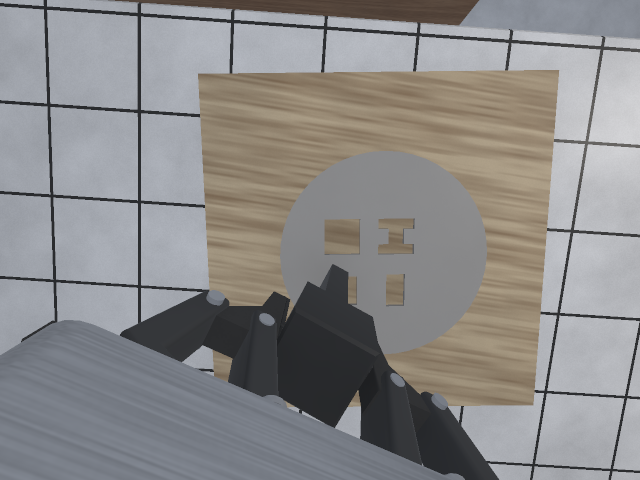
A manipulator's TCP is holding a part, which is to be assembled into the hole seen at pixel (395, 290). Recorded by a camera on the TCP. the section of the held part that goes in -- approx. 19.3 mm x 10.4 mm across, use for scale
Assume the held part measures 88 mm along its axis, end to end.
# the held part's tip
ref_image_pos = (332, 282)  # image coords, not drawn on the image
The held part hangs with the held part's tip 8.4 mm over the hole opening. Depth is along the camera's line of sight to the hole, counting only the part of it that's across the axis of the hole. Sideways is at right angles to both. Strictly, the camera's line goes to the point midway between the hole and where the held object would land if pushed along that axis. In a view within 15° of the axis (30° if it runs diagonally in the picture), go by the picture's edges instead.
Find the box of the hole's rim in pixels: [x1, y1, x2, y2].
[385, 274, 404, 306]

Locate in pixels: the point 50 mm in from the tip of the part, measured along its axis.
(325, 316)

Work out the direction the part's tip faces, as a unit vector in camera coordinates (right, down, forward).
[0.10, -0.11, 0.99]

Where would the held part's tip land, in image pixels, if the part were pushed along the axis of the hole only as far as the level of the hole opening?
(332, 278)

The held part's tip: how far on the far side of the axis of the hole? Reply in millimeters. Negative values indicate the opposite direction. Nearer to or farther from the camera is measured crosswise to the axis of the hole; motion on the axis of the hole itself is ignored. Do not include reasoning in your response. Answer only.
-24.4

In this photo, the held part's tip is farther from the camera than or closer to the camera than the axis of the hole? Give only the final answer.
closer

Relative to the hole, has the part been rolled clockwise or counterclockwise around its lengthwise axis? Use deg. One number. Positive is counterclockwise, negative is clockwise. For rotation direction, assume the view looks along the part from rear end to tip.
-28.4

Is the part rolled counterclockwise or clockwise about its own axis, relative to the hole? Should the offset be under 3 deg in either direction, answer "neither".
clockwise

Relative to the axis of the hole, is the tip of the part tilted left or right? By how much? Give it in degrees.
right, 5.0 deg

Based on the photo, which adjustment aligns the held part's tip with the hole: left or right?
right

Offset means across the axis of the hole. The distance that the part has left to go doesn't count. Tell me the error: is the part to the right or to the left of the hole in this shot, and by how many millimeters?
To the left, 31.4 millimeters

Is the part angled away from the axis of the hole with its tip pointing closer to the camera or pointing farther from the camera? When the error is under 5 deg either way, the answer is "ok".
ok

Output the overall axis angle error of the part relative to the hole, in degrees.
5.7 deg

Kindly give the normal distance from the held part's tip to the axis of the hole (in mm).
39.7 mm
